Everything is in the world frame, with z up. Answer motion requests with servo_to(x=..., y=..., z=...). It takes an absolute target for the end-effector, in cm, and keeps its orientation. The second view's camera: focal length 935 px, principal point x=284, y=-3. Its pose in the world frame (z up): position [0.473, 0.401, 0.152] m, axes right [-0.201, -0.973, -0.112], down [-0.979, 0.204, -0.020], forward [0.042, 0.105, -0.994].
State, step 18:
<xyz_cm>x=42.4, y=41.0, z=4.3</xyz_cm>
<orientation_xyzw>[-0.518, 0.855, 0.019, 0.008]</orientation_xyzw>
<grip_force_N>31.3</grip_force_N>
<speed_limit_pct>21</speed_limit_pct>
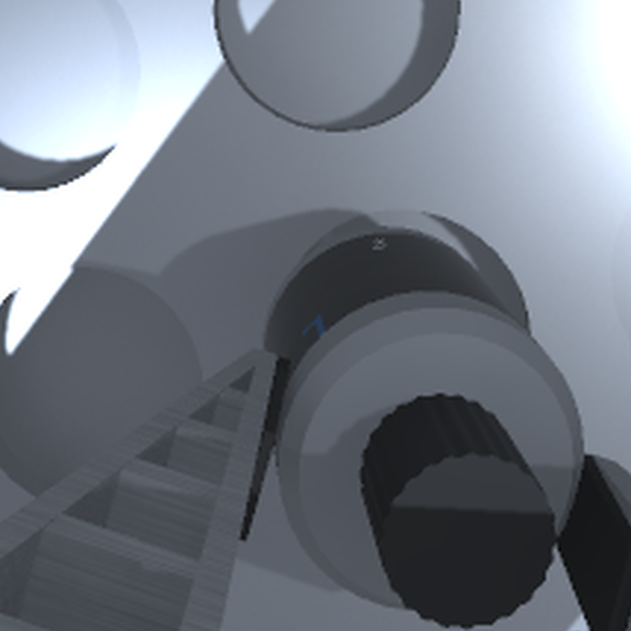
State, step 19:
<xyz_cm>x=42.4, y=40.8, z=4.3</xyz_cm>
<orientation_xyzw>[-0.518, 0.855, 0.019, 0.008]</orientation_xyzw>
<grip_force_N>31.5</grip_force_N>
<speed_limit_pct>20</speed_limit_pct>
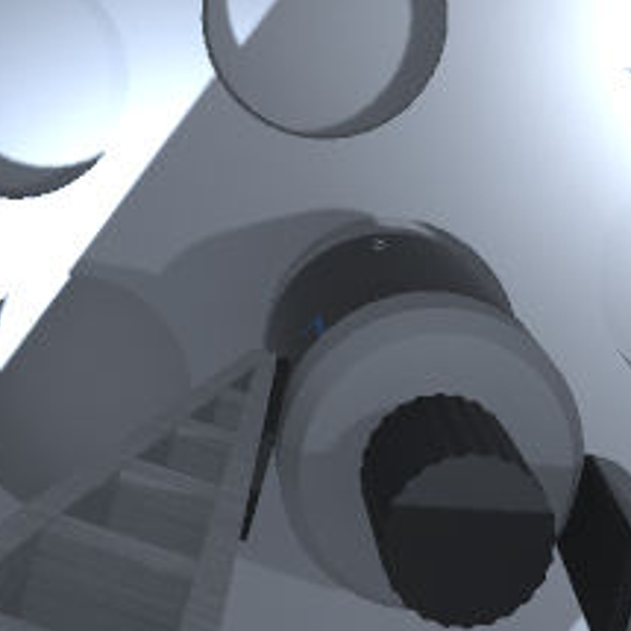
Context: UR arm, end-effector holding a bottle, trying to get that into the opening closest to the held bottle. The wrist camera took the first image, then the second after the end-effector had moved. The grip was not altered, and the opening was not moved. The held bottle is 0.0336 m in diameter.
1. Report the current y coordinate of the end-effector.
40.8

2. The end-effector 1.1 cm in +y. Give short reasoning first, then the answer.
Now at x=42.4, y=40.8, z=4.3
Move by x=0.0, y=1.1, z=0.0
x: 42.4 + 0.0 = 42.4
y: 40.8 + 1.1 = 41.9
z: 4.3 + 0.0 = 4.3
Final answer: servo_to(x=42.4, y=41.9, z=4.3)
